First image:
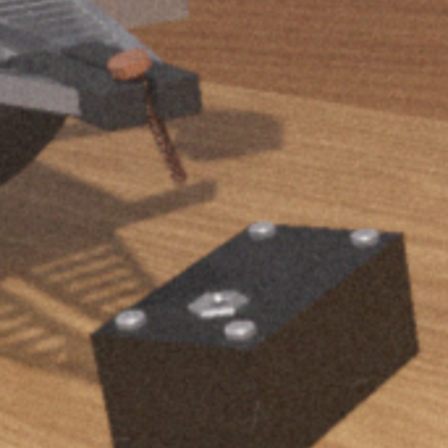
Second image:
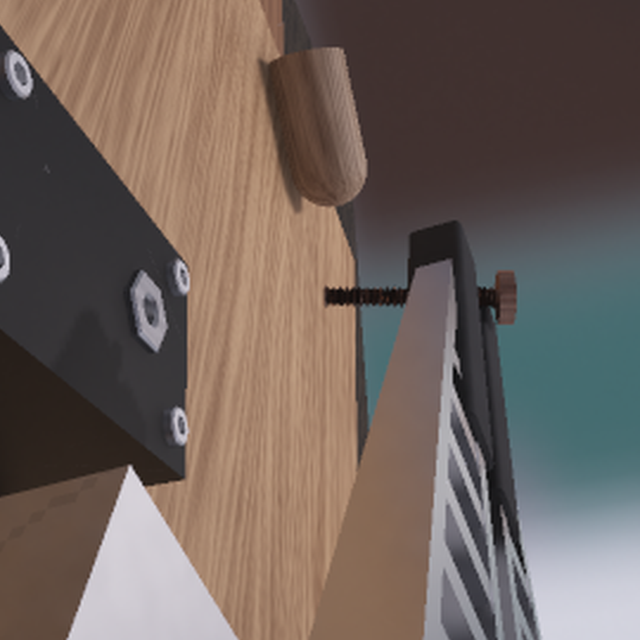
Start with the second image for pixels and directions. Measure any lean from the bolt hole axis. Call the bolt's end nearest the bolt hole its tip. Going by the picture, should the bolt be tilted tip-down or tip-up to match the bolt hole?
tip-down

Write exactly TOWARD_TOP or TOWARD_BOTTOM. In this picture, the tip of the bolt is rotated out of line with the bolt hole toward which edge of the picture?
TOWARD_TOP

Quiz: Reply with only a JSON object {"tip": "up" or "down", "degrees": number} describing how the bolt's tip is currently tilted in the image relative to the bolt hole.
{"tip": "up", "degrees": 12}

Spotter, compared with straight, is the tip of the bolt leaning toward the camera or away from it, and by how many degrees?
Toward the camera, 9°

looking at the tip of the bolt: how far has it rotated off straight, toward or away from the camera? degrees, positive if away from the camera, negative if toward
-9°

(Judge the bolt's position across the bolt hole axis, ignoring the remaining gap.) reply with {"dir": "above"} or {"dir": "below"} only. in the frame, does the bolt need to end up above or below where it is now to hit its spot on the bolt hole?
{"dir": "above"}
